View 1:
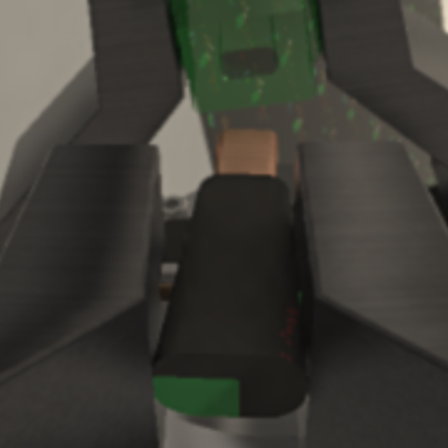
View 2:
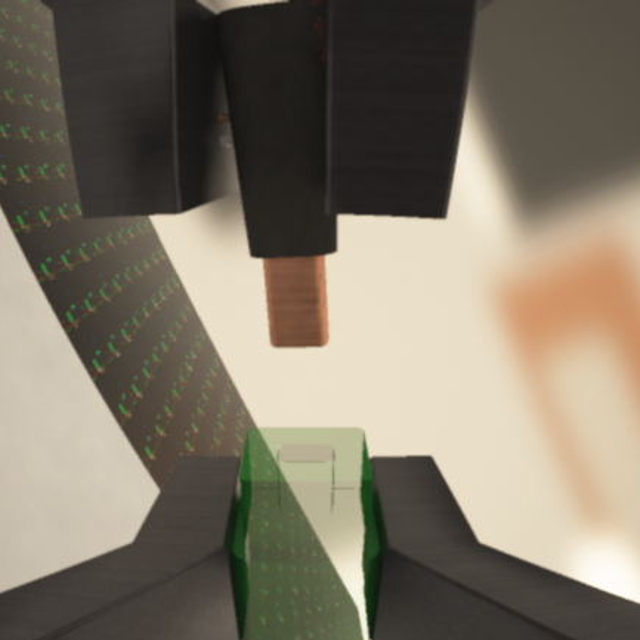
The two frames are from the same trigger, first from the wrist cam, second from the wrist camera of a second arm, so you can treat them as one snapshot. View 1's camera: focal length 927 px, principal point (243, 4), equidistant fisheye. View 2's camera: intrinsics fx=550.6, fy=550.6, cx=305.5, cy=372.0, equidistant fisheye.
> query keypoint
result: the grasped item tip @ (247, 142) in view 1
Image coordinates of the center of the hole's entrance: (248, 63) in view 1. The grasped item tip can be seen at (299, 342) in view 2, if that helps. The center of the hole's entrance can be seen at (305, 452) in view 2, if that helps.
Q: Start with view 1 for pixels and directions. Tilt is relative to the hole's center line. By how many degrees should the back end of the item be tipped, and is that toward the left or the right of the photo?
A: 3.8°, toward the right.

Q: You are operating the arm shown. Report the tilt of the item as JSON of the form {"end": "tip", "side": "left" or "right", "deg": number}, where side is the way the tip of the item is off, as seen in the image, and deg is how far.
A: {"end": "tip", "side": "right", "deg": 3.8}

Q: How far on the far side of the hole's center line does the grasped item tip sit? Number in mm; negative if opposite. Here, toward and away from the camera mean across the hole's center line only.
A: 1.2

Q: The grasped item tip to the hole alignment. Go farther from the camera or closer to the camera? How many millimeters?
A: 1.2 mm closer

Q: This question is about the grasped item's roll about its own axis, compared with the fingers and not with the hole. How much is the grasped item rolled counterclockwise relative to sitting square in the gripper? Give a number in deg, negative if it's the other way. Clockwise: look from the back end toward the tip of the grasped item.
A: 0.0

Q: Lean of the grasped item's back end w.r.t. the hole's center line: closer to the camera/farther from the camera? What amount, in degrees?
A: 1.3° closer

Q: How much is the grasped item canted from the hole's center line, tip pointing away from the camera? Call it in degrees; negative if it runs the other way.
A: 1.3

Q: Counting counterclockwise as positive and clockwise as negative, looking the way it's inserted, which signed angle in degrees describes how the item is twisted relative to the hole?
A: -7.8°

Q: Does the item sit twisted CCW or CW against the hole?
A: It sits twisted 7.8° CW.
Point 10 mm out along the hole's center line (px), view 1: (251, 115)
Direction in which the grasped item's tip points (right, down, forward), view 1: [0.05, -0.41, 0.91]
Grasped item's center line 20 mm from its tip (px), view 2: (284, 123)
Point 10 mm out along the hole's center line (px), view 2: (305, 364)
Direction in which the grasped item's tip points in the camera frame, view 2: [0.06, 0.92, 0.38]
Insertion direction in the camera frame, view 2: [0.00, 0.91, 0.41]
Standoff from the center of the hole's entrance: 12.7 mm
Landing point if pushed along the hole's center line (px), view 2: (300, 458)
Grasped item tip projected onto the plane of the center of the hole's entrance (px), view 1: (244, 73)

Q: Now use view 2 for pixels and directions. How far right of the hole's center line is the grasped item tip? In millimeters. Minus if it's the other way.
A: -0.6

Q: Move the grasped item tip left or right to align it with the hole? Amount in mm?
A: 0.6 mm right
